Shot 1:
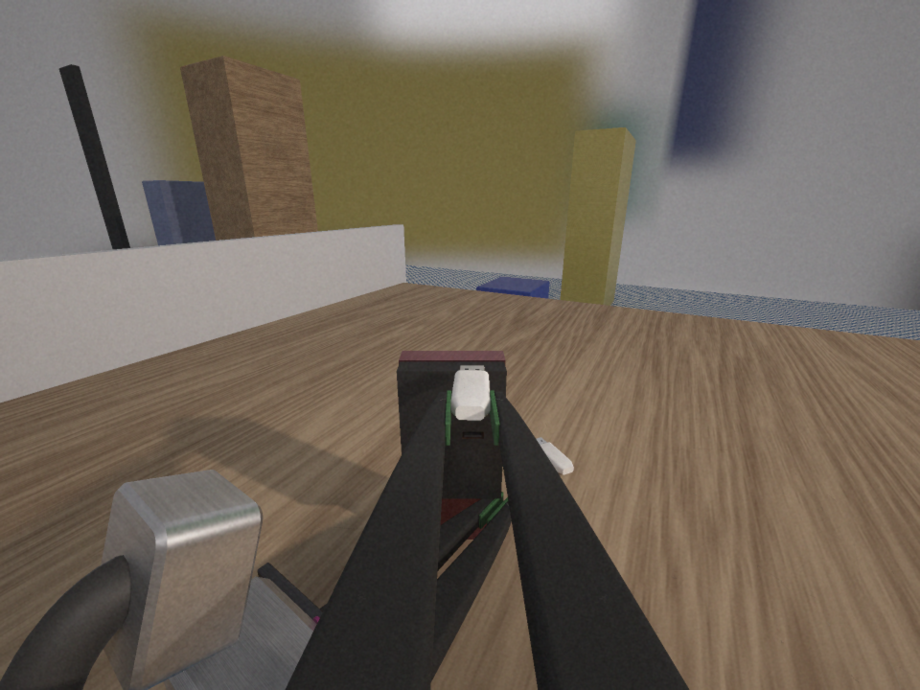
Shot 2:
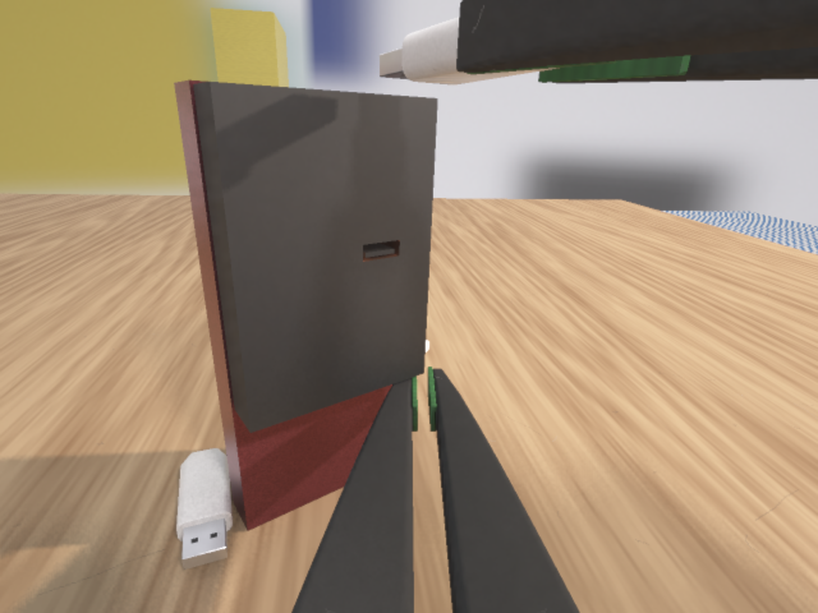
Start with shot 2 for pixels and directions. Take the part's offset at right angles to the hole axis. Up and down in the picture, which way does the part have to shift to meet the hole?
Down
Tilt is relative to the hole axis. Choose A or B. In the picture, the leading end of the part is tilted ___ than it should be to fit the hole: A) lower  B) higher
A
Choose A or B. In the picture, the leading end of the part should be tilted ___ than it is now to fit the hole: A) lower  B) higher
B
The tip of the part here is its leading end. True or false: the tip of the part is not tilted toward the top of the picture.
True
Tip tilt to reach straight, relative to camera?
3° toward the camera.
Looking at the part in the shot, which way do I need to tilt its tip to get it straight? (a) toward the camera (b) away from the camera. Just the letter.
a
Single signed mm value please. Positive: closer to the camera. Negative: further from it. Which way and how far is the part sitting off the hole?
8.2
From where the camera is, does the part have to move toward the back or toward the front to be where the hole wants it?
back
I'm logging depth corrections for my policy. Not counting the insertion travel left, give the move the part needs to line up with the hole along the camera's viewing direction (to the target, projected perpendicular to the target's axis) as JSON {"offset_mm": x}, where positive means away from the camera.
{"offset_mm": 8.2}
